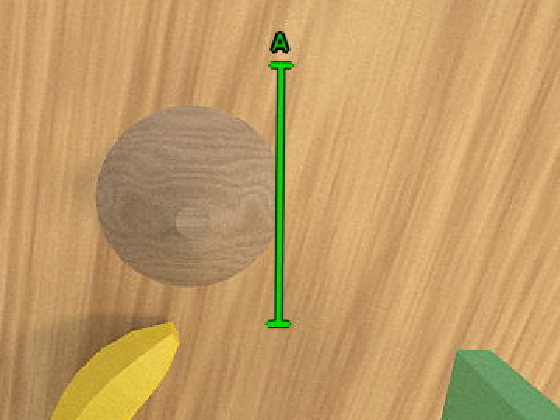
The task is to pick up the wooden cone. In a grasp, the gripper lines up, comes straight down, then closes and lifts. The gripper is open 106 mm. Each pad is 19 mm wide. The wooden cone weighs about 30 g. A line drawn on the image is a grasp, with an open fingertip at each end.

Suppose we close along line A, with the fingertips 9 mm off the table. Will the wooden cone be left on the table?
Yes.
